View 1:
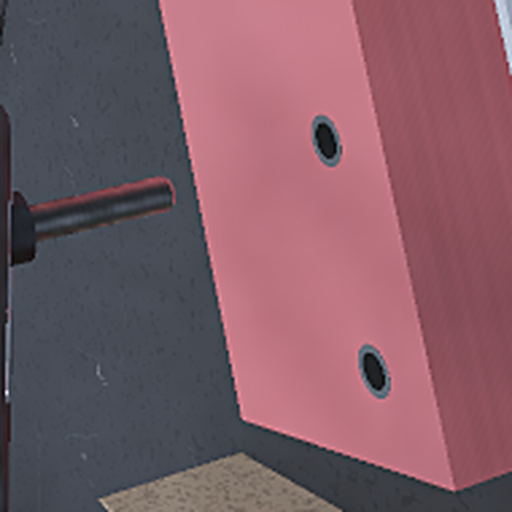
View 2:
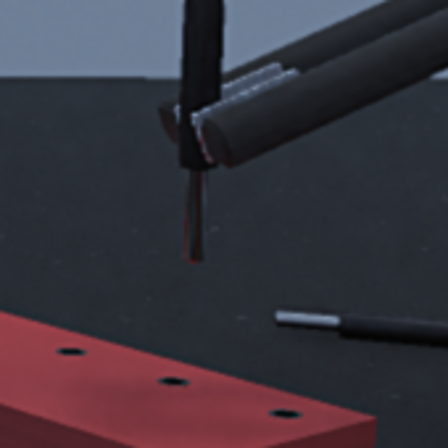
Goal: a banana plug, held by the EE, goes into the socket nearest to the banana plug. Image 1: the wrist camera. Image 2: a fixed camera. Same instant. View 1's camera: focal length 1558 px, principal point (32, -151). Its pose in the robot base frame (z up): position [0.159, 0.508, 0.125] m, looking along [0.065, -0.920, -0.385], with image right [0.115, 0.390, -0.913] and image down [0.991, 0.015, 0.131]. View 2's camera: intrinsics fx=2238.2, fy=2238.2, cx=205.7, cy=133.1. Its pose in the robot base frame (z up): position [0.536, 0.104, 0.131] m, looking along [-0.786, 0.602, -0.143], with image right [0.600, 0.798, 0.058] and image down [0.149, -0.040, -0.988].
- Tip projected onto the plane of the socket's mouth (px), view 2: (187, 381)
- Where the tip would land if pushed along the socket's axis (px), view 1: (339, 150)
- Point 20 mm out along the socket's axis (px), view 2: (180, 277)
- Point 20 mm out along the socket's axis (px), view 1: (180, 175)
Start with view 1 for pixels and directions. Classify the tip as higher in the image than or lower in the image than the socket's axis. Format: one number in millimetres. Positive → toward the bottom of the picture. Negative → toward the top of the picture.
1
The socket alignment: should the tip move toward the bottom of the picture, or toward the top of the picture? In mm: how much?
Up, 1 mm
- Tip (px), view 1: (169, 192)
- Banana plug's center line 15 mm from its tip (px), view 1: (47, 220)
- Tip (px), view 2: (194, 261)
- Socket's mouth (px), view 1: (326, 140)
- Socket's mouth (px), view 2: (174, 381)
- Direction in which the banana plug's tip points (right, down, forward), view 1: [0.92, -0.13, 0.37]
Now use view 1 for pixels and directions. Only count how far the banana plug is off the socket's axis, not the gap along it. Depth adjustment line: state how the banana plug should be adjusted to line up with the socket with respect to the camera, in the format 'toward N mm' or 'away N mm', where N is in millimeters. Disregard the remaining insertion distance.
away 2 mm
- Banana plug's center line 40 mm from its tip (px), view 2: (202, 48)
